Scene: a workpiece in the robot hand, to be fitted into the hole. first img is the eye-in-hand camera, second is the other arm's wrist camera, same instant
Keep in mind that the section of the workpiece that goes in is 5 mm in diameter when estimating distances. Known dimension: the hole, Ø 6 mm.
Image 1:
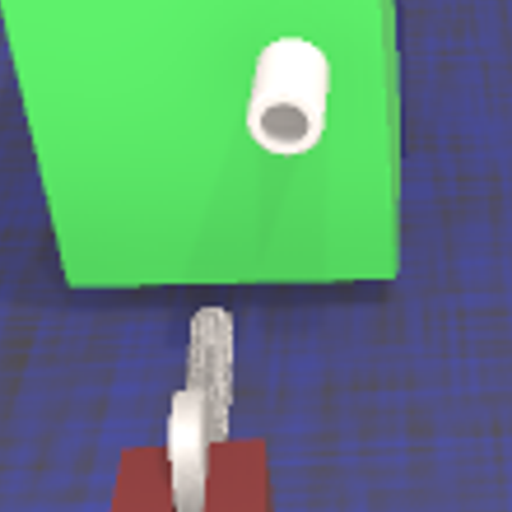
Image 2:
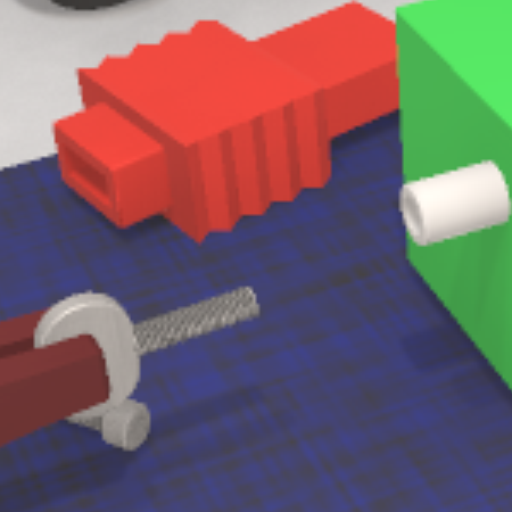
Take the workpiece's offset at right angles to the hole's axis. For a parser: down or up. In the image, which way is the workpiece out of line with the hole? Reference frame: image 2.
down
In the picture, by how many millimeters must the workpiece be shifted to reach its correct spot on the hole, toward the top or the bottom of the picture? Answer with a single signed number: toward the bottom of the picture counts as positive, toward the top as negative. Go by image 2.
-5.6 mm
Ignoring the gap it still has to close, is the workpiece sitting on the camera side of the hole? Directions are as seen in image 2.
No
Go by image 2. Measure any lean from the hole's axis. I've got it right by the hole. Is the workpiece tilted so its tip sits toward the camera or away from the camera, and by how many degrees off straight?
Tip away from the camera, 3.2°
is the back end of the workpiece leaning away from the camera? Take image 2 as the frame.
no
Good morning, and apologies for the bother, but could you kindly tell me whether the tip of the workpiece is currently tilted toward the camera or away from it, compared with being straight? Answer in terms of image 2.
Away
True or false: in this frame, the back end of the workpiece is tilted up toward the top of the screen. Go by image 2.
False
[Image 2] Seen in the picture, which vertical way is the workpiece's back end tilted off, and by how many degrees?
Down, 2.6°
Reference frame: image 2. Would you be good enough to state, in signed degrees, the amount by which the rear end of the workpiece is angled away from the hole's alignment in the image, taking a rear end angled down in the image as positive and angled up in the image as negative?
+2.6°
